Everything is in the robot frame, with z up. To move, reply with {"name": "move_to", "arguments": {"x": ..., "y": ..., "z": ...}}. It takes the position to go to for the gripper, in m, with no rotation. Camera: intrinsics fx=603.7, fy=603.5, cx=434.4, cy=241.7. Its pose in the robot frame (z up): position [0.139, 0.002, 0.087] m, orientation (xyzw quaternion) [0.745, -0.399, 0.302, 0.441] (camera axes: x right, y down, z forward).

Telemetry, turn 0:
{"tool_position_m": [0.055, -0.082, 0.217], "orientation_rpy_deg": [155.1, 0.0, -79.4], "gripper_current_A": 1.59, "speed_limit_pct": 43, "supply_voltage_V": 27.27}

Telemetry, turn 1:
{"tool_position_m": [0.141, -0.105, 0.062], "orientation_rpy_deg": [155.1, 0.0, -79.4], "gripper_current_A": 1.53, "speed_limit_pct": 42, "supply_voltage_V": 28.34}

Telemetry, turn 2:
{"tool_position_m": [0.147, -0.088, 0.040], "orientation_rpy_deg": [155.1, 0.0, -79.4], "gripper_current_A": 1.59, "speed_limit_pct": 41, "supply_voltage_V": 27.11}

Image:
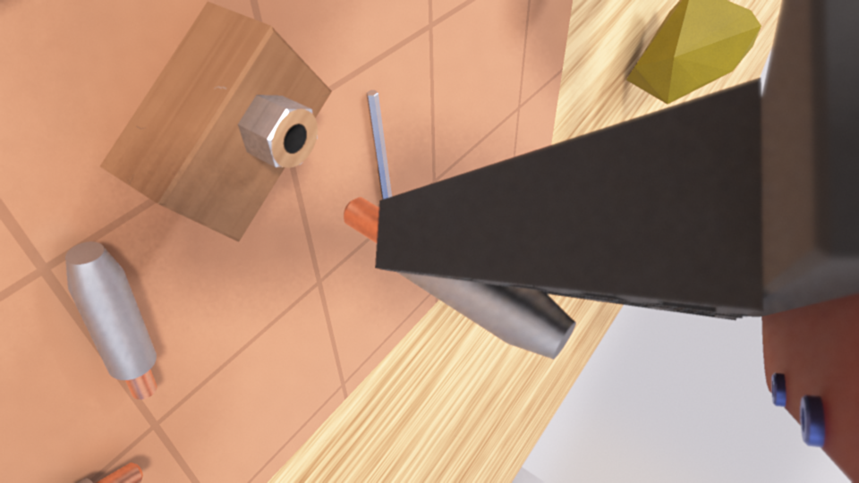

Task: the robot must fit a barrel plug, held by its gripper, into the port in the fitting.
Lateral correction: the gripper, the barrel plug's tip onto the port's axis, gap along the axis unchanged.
{"name": "move_to", "arguments": {"x": 0.154, "y": -0.087, "z": 0.040}}
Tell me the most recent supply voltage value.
27.11 V
